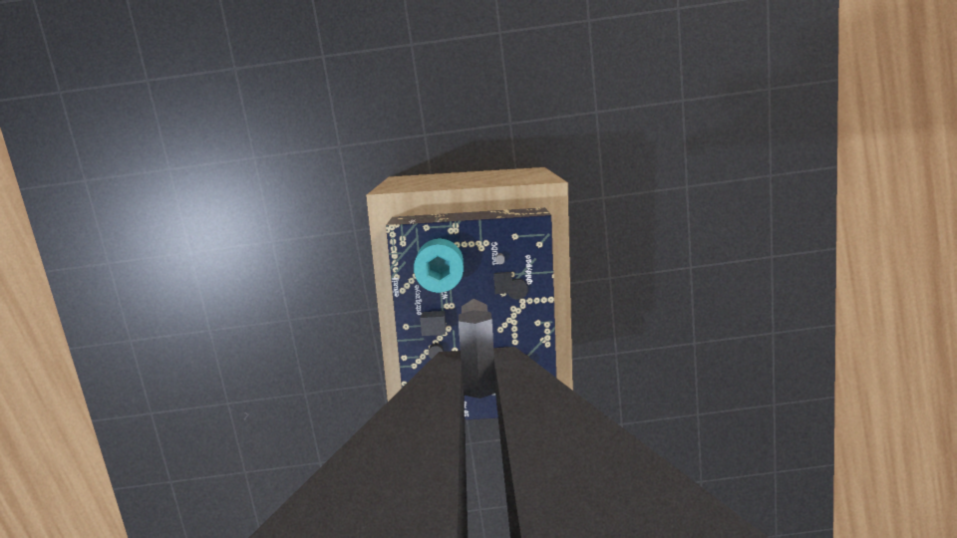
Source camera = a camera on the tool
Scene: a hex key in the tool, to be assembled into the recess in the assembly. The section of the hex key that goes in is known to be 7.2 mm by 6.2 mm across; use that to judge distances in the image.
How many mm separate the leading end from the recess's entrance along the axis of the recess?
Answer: Hard to tell when looking along the axis: roughly 37 to 58 mm. A look from the side would help.
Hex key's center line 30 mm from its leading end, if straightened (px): (476, 359)
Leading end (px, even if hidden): (474, 311)
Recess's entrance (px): (438, 268)
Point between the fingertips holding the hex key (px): (478, 365)
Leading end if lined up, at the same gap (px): (430, 313)
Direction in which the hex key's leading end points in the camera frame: [-0.03, -0.29, 0.96]
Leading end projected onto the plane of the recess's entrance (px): (472, 267)

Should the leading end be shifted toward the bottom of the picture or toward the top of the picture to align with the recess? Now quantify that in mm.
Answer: 0 mm
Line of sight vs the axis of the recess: 14°
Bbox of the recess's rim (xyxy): [427, 257, 449, 280]

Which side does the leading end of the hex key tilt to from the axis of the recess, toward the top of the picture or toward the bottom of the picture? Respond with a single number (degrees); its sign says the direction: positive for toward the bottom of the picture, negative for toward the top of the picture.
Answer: -3
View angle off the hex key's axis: 21°
